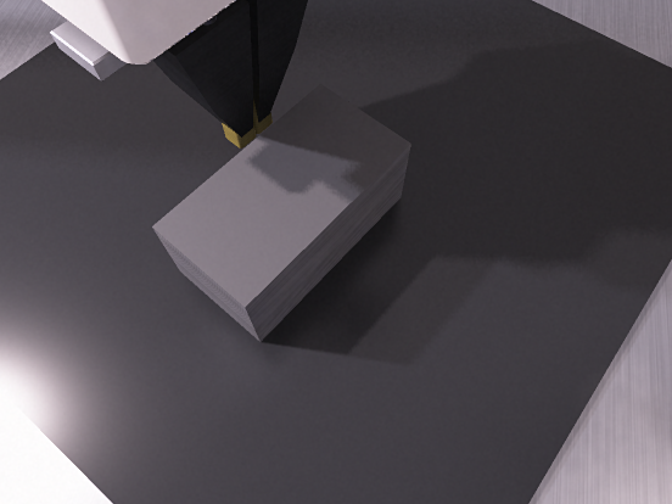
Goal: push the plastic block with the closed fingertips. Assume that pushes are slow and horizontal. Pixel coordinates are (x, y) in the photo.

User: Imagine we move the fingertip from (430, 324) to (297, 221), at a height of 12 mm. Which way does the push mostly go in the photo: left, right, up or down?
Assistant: left

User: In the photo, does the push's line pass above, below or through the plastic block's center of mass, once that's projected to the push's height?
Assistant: Through it

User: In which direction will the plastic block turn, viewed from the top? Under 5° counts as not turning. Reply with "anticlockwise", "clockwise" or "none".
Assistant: none
